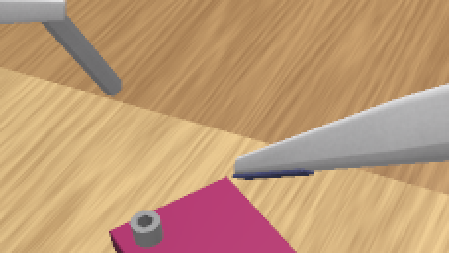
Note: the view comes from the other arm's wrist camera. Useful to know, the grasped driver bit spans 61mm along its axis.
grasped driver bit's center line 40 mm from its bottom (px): (60, 25)
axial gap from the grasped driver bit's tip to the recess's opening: 74 mm
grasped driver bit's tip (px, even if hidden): (113, 87)
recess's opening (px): (145, 221)
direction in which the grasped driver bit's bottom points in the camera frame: [0.30, 0.29, 0.91]
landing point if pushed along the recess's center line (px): (145, 220)

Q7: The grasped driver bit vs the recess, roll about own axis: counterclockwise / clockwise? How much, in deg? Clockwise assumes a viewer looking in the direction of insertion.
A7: Can't tell exactly from this view: somewhere between 23 degrees clockwise and 15 degrees counterclockwise. A closer look or another angle would help.
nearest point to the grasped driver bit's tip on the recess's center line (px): (113, 88)

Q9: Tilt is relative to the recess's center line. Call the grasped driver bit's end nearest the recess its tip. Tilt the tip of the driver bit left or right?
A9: Left

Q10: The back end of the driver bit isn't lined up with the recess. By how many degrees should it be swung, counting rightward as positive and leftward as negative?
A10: +18°

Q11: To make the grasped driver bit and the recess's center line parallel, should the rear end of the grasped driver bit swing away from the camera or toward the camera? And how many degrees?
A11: away, 20 degrees

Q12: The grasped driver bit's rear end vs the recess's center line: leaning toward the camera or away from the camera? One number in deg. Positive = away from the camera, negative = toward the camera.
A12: -20
